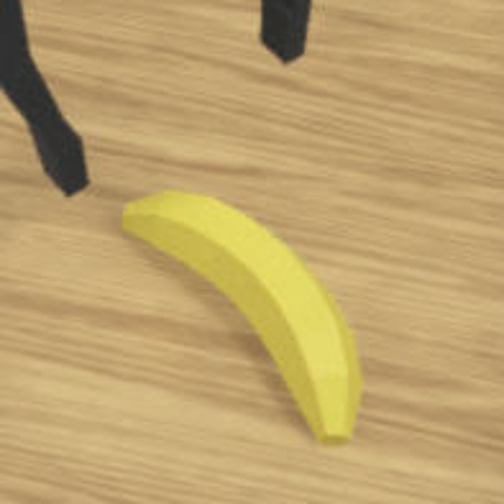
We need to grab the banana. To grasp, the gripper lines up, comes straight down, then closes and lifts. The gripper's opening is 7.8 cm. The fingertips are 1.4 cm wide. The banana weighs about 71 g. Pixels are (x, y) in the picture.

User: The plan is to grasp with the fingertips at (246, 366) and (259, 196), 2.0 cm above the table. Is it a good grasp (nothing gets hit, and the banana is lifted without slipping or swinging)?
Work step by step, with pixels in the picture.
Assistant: Way in: clear.
The fingers overlap it by 0.9 cm from their tips.
They meet a corner or a slope.
That's too steep for friction to hold.
Answer: No.
